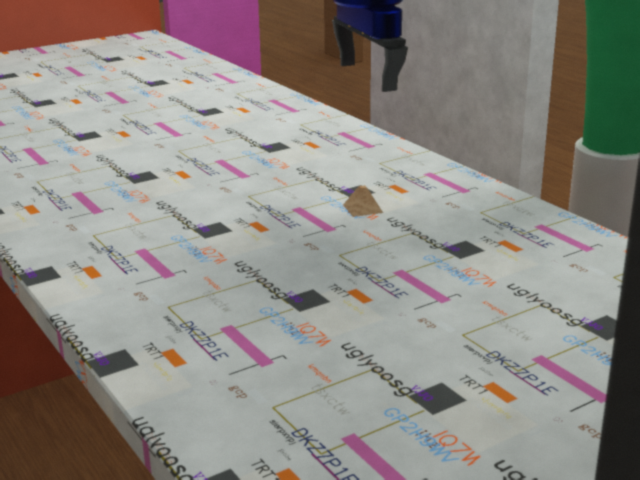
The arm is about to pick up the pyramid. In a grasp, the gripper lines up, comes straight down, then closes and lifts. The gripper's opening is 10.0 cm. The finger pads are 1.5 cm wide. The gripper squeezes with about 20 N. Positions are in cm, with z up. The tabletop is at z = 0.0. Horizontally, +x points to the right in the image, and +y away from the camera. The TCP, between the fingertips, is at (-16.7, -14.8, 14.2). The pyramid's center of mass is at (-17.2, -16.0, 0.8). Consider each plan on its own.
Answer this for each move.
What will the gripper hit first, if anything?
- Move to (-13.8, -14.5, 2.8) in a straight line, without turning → Nothing
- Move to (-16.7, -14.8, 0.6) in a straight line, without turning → Nothing
